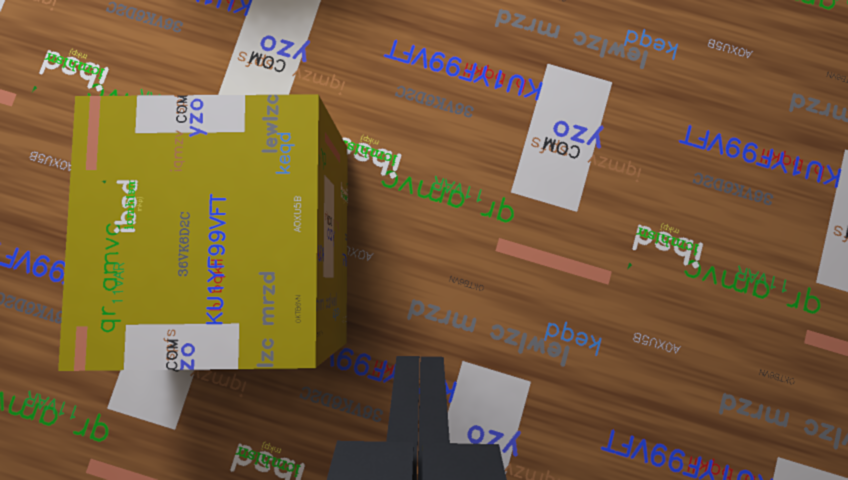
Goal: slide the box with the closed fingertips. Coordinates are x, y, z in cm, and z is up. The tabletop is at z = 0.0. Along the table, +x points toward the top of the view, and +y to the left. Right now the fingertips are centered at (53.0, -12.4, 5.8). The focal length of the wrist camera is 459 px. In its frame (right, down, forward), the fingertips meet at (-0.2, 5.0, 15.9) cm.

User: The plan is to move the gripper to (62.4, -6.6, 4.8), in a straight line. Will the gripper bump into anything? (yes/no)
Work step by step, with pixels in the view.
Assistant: Path of the gripper's tip: (419, 384) to (270, 129)
Height above the table: 5.8 cm to 4.8 cm
After 5.2 cm, a finger hits the box at (315, 304).
Answer: yes

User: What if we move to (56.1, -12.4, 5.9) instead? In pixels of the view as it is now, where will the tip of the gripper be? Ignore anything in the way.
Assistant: (419, 291)

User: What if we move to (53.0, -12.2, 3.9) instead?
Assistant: (414, 371)
